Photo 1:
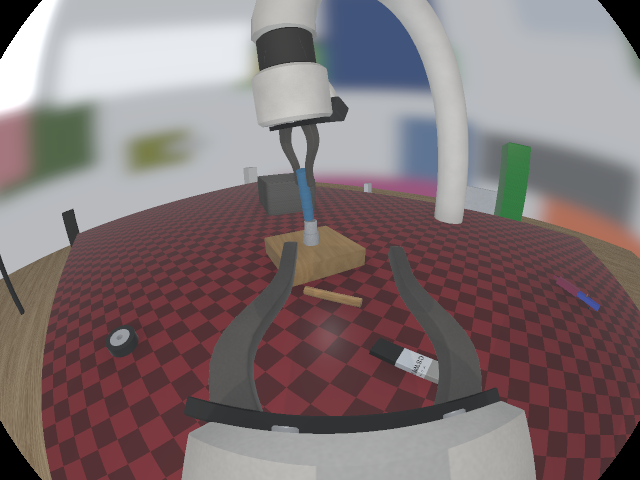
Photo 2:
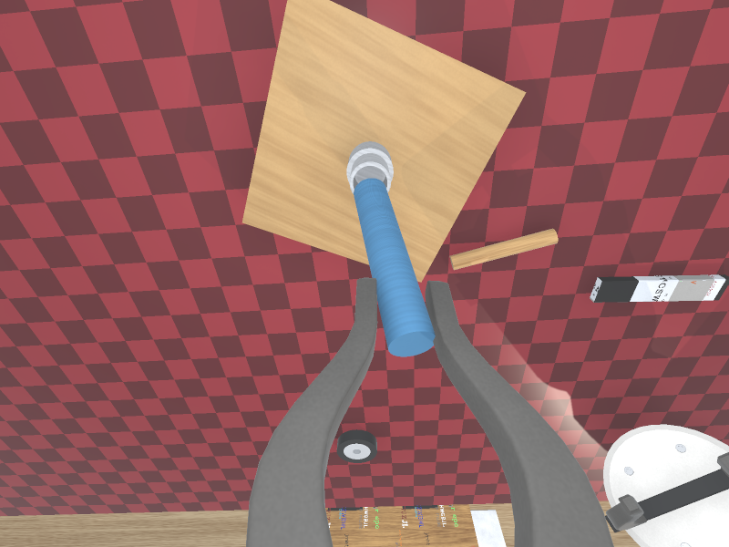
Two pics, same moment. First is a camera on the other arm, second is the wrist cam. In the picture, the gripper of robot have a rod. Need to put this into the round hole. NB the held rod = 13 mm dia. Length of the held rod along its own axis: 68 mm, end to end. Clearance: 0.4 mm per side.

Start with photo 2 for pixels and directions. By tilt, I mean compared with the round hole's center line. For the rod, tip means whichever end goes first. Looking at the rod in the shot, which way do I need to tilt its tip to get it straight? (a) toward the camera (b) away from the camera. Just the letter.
b
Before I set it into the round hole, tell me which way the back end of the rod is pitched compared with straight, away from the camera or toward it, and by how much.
Away from the camera by 18°
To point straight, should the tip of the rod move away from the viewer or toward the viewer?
away
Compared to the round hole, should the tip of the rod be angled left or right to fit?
Right.
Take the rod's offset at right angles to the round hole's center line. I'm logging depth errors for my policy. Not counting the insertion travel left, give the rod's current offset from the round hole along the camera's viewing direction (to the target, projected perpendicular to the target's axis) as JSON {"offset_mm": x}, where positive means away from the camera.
{"offset_mm": 2}
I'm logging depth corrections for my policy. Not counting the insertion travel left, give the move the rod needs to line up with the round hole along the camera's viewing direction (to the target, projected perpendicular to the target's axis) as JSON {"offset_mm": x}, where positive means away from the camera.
{"offset_mm": -2}
